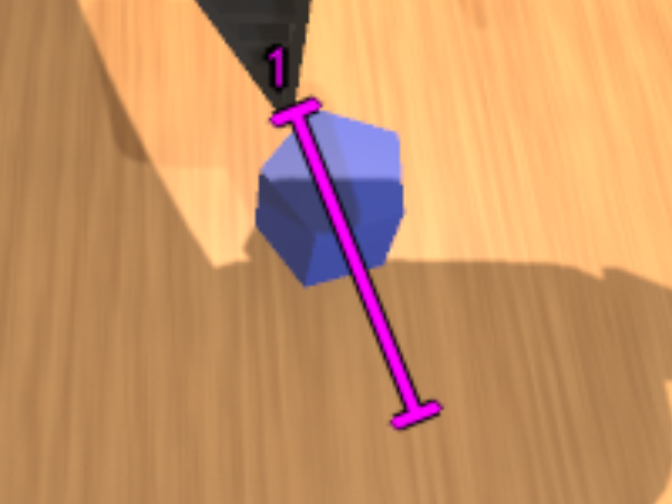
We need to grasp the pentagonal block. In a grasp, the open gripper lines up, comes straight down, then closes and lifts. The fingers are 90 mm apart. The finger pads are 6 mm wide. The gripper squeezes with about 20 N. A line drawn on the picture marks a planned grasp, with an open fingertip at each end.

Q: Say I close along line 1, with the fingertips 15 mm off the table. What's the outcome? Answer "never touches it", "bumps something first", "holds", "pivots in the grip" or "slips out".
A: holds
